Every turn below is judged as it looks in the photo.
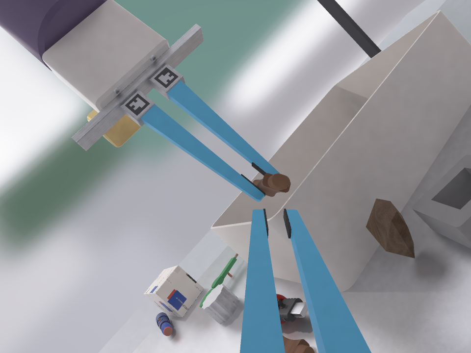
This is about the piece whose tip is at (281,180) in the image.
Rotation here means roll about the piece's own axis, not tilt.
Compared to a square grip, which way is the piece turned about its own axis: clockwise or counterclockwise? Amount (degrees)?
Counterclockwise, 26°
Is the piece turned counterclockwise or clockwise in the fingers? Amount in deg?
Counterclockwise, 26°
